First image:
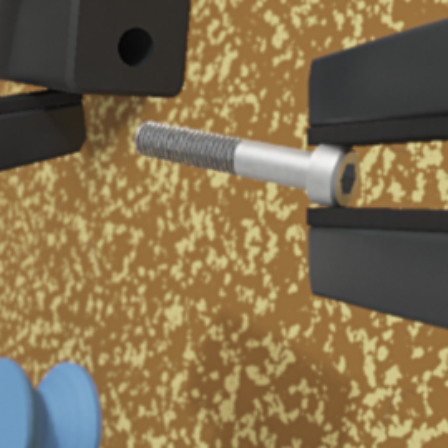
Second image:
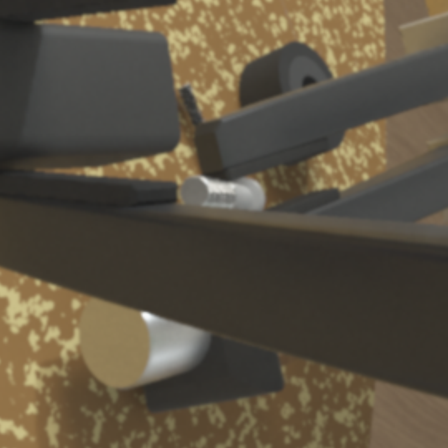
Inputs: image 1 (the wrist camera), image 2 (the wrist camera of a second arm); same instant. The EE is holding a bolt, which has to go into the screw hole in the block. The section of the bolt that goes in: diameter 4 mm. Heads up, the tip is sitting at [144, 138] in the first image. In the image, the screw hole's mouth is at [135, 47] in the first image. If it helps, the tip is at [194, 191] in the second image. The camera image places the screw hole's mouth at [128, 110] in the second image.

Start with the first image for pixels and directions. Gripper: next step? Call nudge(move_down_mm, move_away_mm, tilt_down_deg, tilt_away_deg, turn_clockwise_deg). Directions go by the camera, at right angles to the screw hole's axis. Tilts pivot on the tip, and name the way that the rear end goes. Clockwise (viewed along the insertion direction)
nudge(-10.2, 0.8, 0, -26, 0)
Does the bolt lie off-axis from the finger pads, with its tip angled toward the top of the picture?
Yes
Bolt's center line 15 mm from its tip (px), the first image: [259, 161]
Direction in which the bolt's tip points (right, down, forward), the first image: [-0.85, -0.19, 0.49]
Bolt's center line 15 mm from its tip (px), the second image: [226, 197]
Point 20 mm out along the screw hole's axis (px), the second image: [237, 110]
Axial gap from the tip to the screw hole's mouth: 8 mm
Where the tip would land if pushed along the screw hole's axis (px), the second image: [149, 195]
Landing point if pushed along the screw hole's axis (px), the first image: [116, 131]
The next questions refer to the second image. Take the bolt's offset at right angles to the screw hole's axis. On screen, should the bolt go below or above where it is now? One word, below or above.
above
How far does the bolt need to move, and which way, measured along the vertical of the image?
10 mm toward the top
